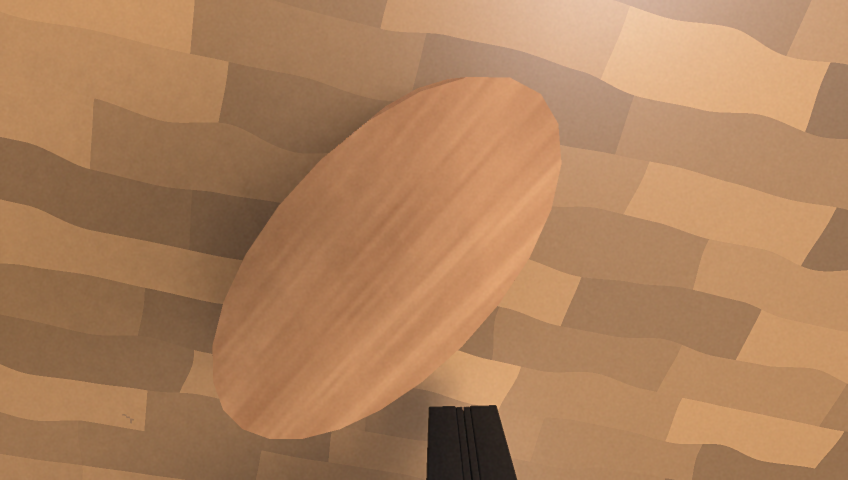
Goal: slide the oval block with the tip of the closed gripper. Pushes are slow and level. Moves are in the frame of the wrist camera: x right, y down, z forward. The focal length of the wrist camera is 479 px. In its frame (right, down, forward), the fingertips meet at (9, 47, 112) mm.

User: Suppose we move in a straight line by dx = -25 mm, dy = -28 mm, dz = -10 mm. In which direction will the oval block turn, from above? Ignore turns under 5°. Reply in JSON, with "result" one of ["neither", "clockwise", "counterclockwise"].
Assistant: {"result": "clockwise"}

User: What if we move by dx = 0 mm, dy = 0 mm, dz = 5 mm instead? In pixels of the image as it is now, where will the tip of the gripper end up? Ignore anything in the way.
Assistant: (459, 429)

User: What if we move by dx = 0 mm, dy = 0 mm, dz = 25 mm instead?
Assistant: (454, 402)

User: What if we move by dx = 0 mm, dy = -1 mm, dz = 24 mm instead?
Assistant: (454, 399)

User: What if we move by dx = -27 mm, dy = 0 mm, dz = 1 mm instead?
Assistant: (347, 436)
